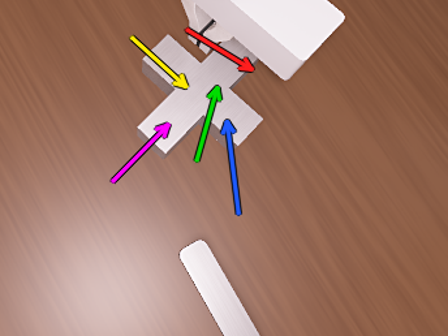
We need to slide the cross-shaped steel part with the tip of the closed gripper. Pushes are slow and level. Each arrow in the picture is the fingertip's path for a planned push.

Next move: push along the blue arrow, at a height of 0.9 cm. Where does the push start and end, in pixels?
From [238, 213] to [227, 121]

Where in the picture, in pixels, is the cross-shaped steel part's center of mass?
[199, 94]

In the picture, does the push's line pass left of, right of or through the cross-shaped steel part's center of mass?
Right of it

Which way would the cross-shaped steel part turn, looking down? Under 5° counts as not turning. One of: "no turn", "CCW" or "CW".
CCW
